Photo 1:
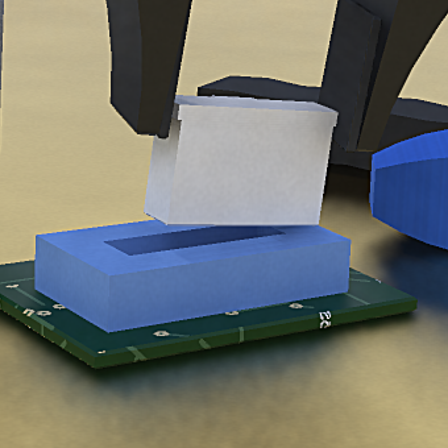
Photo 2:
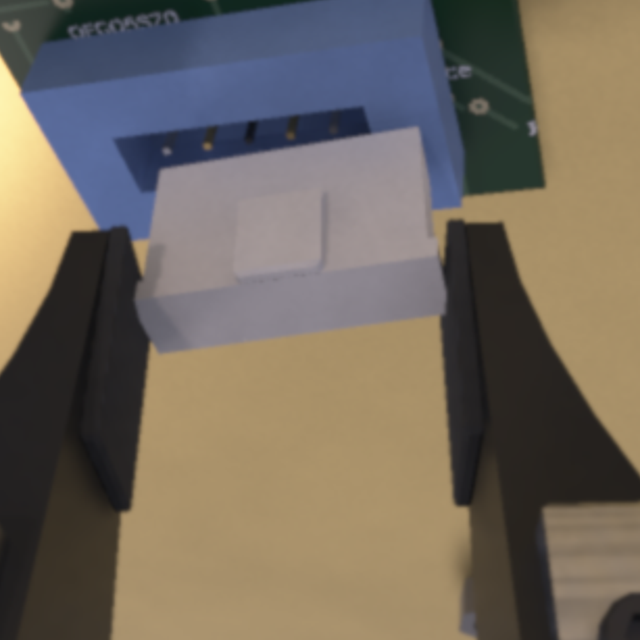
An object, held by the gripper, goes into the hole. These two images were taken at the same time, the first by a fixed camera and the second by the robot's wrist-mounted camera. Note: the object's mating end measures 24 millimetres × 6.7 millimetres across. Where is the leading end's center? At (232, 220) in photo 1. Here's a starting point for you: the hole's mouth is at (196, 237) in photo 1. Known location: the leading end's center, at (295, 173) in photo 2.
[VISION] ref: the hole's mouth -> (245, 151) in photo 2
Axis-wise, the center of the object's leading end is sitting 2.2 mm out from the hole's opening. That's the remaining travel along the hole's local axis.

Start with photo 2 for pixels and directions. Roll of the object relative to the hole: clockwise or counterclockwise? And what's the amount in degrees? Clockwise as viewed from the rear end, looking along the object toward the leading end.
2° clockwise

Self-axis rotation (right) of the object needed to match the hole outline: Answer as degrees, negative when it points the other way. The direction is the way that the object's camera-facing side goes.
-2

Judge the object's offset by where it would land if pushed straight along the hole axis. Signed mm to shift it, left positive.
5 mm

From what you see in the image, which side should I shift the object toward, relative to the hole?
The left

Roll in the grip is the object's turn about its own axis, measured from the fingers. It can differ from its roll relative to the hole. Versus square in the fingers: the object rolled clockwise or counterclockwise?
counterclockwise

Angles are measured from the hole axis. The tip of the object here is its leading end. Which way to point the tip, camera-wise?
Toward the camera.
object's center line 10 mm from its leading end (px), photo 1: (242, 149)
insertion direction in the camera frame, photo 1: [-0.07, 0.97, 0.23]
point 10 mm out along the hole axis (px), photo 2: (227, 228)
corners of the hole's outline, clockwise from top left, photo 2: (111, 138), (363, 106), (381, 165), (141, 193)
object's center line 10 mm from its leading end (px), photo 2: (293, 250)
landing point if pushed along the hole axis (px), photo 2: (298, 157)
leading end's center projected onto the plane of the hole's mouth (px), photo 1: (231, 235)
